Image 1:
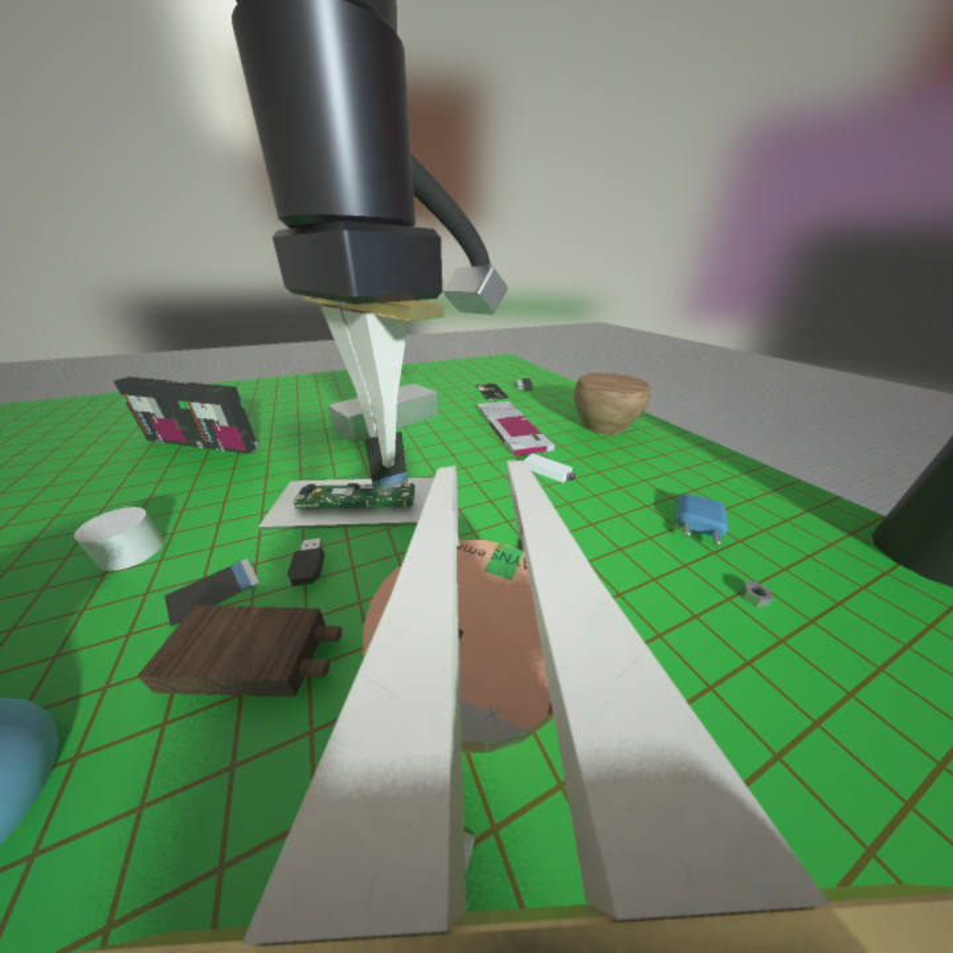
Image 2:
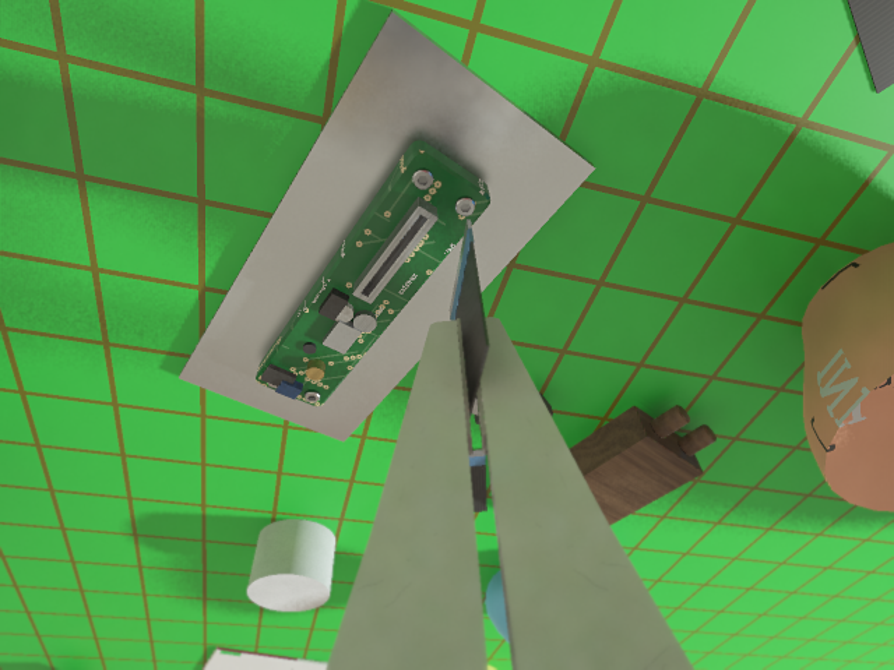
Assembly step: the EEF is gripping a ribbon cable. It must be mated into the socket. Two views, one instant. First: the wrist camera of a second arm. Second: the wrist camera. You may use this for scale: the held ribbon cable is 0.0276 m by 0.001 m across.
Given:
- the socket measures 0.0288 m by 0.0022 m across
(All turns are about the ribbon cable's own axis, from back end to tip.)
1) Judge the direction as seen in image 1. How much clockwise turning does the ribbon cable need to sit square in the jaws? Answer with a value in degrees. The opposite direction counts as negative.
-13
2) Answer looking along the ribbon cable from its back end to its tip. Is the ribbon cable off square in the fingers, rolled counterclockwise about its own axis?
No
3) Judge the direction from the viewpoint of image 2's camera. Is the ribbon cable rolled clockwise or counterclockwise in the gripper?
Clockwise
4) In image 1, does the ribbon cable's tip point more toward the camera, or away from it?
Away
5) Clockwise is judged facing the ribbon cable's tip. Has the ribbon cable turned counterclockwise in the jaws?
Yes
